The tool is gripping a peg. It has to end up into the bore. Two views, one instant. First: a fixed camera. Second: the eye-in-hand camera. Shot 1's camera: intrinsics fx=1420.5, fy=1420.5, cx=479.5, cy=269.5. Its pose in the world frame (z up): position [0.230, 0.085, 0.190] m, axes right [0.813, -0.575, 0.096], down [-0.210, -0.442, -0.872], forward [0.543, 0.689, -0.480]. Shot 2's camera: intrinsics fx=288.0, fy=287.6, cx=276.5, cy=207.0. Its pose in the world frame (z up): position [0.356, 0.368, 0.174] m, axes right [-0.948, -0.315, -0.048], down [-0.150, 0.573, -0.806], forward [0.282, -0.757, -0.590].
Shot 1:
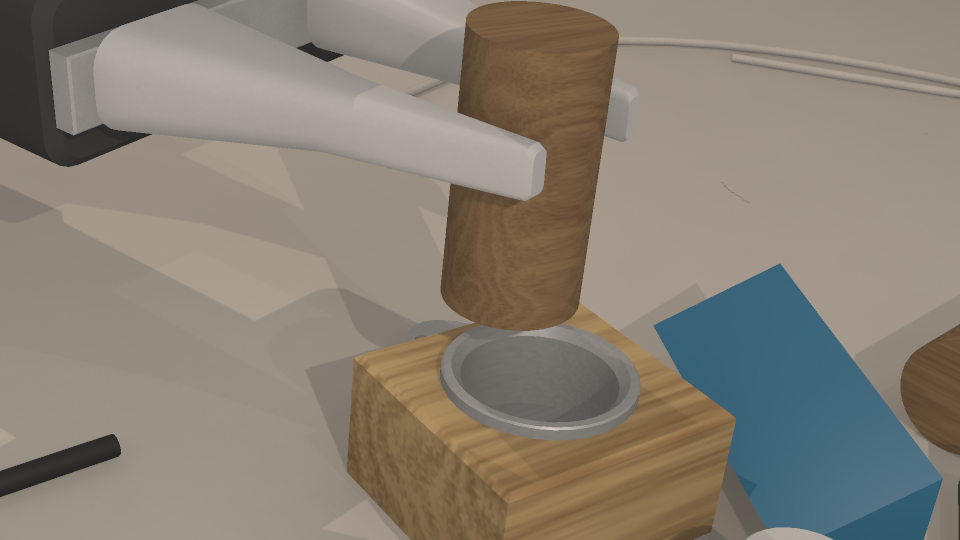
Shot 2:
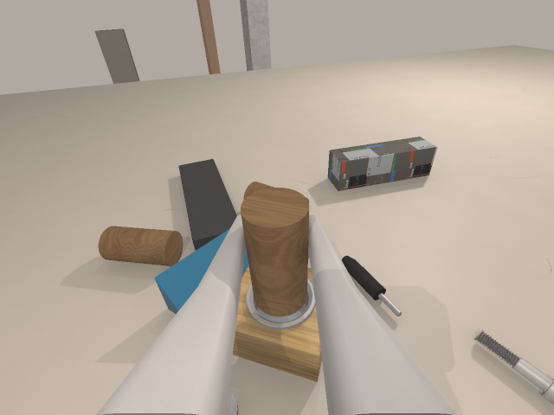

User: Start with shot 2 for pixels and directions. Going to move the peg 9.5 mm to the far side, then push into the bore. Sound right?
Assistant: Yes. It's already straight, so go ahead.
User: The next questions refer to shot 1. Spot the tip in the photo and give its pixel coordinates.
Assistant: (509, 294)
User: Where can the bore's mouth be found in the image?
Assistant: (541, 370)
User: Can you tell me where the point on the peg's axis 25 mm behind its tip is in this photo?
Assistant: (523, 183)
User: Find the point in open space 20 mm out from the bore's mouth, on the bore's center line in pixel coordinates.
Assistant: (552, 285)
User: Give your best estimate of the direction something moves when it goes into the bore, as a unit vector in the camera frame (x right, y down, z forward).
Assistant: [-0.10, 0.87, 0.48]
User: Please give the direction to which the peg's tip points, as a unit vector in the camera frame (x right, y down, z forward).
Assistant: [-0.10, 0.87, 0.48]
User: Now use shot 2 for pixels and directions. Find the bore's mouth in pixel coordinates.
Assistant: (280, 294)
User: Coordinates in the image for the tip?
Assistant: (280, 292)
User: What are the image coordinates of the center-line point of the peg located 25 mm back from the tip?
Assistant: (278, 259)
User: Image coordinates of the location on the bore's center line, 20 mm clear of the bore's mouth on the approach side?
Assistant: (279, 271)
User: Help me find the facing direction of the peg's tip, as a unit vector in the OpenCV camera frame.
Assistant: [0.05, 0.81, 0.59]
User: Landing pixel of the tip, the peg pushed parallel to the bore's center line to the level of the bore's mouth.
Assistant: (281, 308)
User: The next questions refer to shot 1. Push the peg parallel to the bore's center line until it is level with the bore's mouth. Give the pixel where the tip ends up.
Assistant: (502, 352)
